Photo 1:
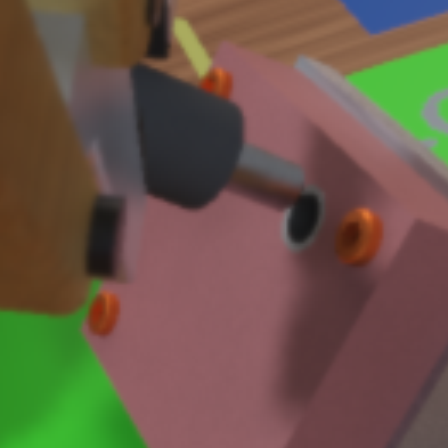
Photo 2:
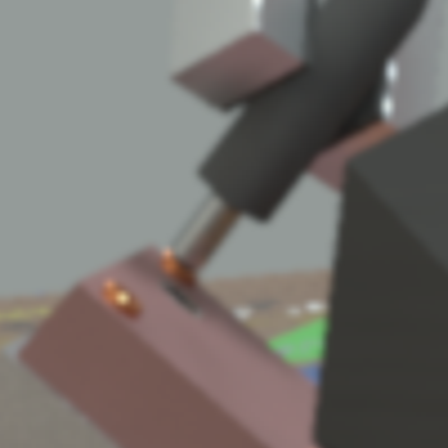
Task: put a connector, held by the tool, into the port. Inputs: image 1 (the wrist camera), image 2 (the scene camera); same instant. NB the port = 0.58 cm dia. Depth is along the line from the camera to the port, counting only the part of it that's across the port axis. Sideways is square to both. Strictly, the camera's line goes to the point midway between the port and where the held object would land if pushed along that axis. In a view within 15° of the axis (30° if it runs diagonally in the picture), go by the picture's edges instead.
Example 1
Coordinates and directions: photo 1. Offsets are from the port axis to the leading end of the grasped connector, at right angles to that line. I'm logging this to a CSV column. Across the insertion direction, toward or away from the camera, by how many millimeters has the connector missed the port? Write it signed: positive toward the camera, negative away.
1.9

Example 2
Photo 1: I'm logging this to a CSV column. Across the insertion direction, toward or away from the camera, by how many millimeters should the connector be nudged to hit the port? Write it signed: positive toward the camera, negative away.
-1.9

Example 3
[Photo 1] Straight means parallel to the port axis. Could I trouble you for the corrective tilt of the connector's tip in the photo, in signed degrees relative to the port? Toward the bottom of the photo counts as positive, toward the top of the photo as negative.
-3°

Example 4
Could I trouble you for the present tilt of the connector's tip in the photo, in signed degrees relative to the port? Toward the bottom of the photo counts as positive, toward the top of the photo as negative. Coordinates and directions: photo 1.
+3°

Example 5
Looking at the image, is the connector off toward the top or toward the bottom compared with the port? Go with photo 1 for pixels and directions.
It's off toward the top of the image.
